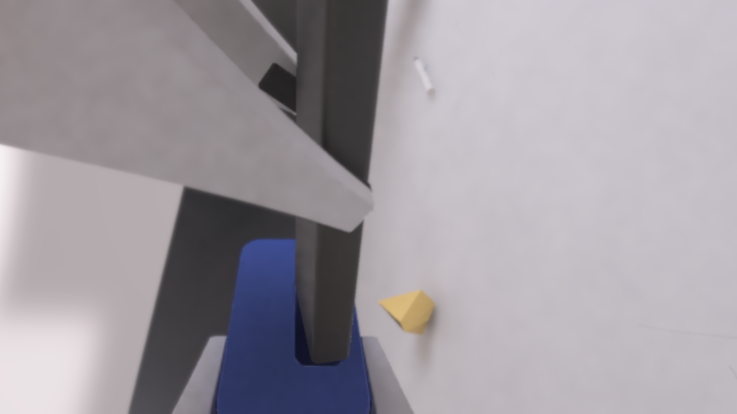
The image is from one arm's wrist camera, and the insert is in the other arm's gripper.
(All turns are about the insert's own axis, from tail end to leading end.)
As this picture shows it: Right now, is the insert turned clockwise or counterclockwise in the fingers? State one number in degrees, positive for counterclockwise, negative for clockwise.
9

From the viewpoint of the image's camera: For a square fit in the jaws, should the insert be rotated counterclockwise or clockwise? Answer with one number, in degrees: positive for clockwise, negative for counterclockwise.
9

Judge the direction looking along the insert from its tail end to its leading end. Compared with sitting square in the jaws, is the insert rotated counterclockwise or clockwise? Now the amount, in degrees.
9 degrees counterclockwise

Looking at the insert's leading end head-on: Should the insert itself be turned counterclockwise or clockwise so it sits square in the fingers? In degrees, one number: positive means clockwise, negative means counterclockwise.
-9
